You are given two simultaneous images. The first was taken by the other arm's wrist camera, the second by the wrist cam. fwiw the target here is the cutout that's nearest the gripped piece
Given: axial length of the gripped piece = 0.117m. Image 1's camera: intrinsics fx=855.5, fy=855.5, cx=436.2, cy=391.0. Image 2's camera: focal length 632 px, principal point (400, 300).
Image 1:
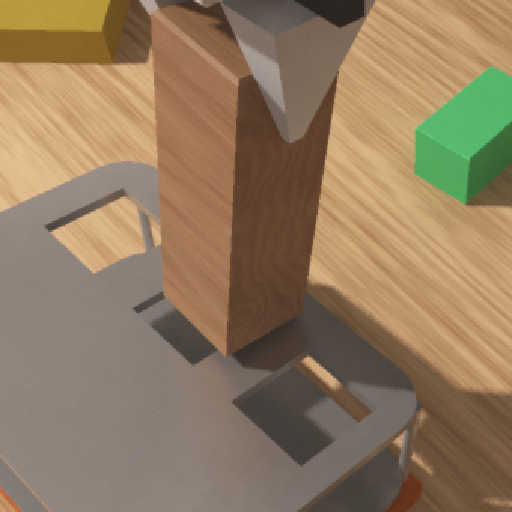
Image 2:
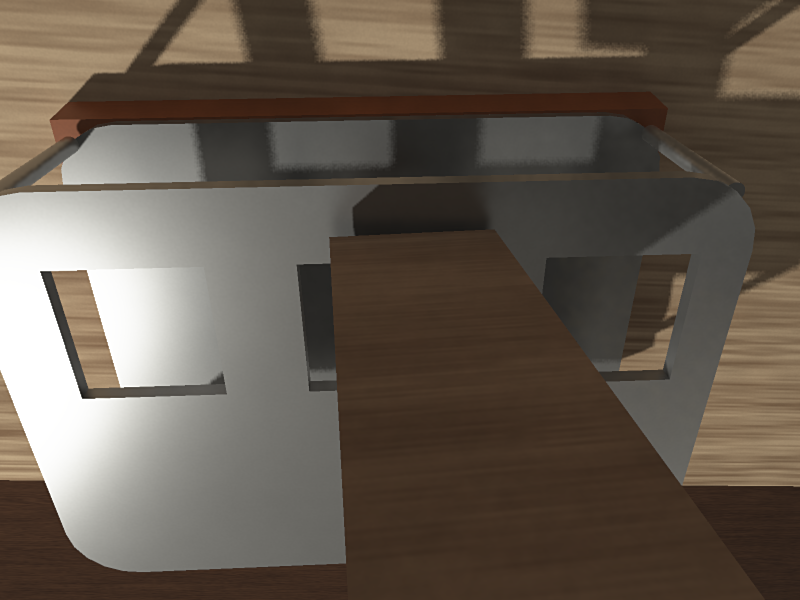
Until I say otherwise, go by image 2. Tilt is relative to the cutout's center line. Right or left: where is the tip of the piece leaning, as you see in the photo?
left
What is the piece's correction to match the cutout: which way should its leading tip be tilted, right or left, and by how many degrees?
Right, 4 degrees
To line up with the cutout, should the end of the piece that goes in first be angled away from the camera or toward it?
toward
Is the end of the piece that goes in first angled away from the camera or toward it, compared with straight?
away
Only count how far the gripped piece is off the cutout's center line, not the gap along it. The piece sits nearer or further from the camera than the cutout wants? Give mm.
Nearer, 8.7 mm.
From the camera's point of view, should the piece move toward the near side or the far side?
Toward the far side.
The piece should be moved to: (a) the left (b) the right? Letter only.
a
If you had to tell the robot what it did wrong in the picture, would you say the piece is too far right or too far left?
I'd say it's too far right.
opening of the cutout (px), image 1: (202, 312)
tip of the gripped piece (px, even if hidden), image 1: (234, 305)
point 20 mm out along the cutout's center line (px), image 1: (197, 275)
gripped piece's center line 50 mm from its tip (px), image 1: (239, 208)
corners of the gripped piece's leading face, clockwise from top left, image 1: (168, 297), (240, 260), (298, 313), (226, 355)
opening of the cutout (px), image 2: (378, 329)
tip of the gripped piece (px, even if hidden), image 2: (411, 305)
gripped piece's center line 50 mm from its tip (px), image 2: (452, 440)
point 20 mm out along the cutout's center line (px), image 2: (379, 378)
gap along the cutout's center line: 4.0 mm
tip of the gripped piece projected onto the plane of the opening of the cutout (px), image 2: (410, 296)
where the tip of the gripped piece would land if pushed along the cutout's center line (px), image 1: (234, 312)
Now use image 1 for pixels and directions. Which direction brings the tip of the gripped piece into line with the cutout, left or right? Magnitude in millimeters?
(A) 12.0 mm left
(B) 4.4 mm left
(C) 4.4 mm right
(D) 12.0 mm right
A
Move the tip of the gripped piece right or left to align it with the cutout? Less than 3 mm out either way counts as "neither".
left
